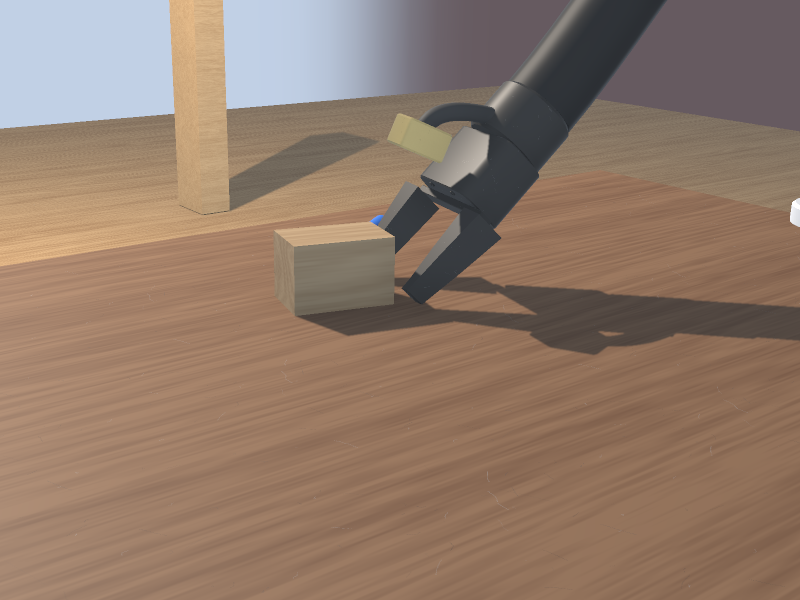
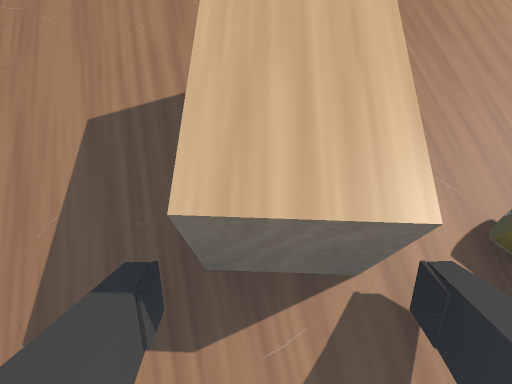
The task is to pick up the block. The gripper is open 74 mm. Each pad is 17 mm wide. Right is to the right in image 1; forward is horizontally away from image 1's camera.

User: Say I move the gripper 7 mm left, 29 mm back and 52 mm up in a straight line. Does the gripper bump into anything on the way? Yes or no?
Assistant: Yes
